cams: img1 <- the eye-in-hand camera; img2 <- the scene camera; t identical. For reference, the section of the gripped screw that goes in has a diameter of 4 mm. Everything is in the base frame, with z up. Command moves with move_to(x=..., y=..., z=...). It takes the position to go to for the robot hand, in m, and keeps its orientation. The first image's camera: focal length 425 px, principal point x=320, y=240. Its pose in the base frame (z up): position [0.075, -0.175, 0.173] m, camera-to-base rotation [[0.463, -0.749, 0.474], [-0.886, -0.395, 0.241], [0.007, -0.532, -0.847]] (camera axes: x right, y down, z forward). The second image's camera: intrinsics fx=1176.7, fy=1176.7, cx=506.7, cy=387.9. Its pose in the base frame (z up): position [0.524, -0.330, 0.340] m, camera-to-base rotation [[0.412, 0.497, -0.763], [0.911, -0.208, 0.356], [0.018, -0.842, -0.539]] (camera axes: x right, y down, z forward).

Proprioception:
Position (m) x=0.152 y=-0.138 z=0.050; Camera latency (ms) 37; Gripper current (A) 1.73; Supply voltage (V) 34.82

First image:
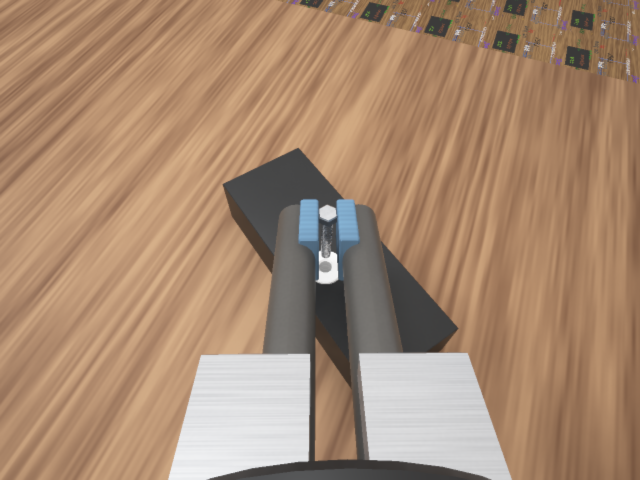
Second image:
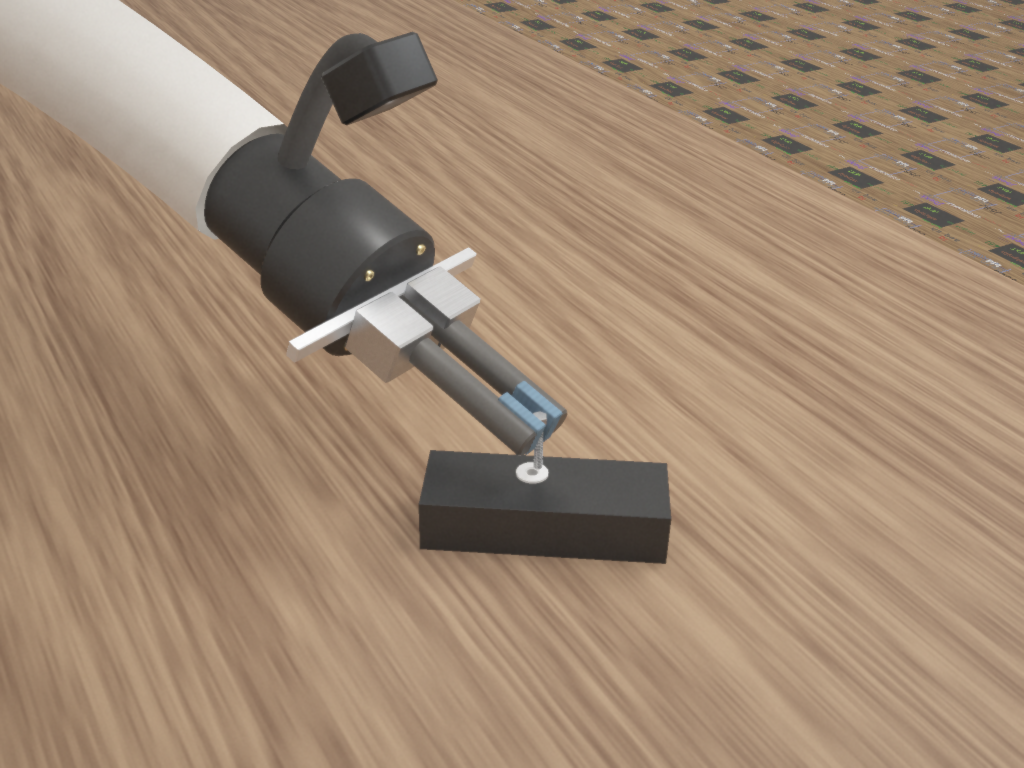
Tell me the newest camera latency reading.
37 ms
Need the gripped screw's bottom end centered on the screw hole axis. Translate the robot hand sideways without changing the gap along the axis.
move_to(x=0.149, y=-0.139, z=0.050)
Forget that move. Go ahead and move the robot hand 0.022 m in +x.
move_to(x=0.174, y=-0.138, z=0.050)
